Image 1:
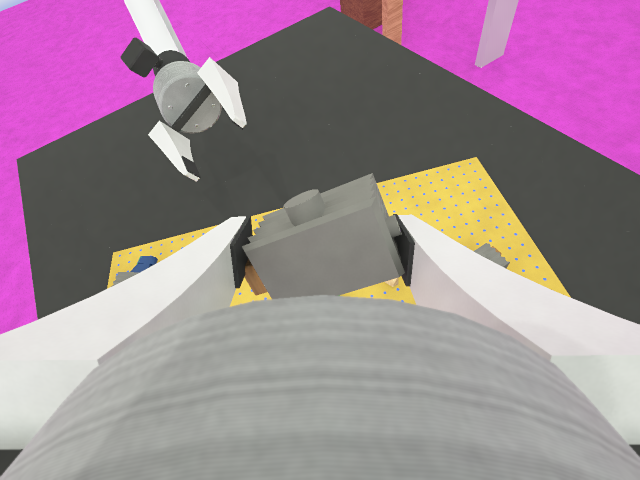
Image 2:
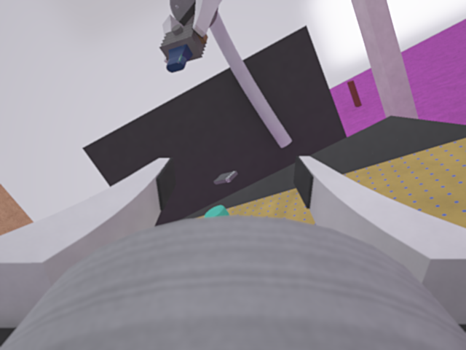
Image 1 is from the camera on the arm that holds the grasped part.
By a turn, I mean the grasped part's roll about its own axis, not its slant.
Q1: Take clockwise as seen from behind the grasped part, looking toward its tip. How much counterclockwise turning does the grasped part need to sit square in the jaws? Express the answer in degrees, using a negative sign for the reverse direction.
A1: -23
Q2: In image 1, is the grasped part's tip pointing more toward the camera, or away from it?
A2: away
